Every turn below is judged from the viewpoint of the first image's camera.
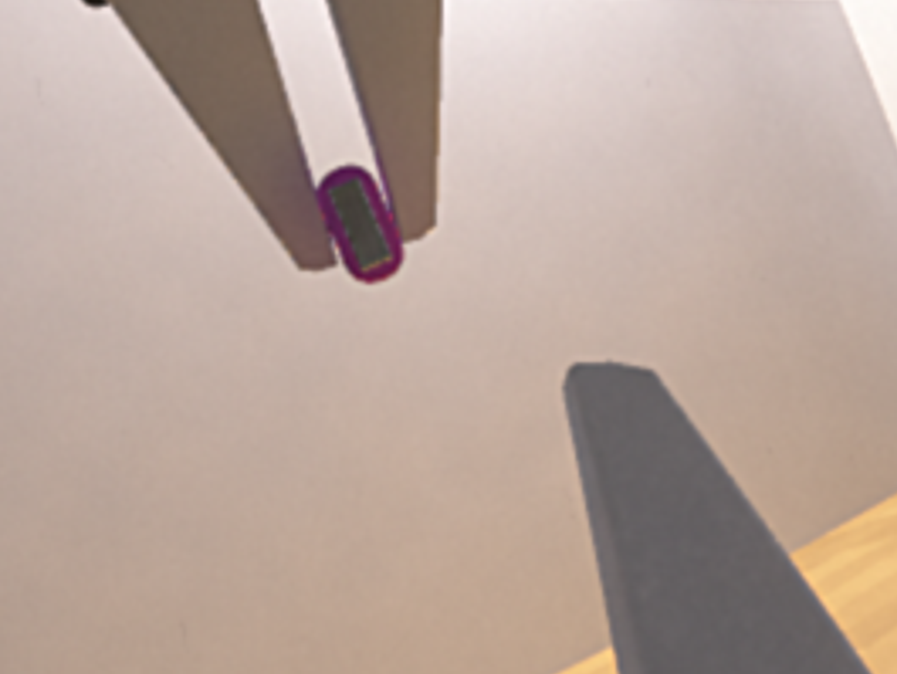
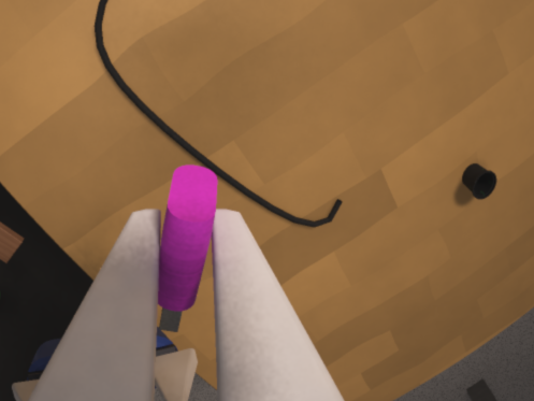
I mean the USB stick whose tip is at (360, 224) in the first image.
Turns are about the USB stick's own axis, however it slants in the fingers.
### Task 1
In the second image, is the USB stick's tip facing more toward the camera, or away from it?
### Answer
away
